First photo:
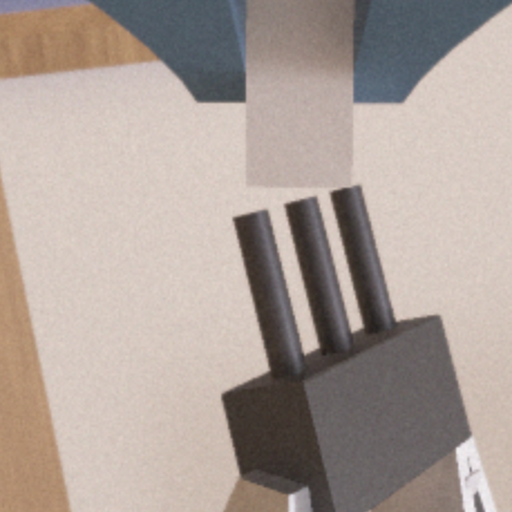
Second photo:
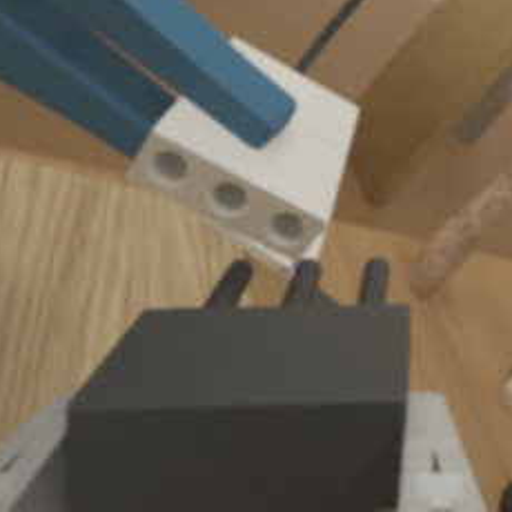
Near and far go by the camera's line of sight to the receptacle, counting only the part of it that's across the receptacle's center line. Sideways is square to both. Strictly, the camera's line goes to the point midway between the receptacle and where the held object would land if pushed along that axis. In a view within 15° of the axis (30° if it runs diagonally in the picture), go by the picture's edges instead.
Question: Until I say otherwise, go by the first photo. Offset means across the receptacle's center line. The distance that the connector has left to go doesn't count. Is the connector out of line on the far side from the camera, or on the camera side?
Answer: On the far side from the camera, 18.4 mm.

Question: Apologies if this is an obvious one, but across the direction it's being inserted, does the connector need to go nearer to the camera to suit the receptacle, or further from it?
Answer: nearer

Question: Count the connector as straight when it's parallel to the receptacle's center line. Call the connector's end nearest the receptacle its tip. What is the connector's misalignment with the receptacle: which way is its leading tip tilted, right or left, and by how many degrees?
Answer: Left, 14 degrees

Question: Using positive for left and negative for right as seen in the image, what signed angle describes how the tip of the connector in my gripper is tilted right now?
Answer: 14°

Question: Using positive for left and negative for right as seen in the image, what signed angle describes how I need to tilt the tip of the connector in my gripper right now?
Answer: -14°

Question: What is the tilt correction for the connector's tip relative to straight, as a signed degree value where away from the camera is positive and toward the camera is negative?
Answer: -7°

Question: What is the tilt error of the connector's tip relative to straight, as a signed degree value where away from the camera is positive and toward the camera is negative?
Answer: +7°

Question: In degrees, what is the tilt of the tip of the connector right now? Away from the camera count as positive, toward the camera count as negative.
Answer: +7°
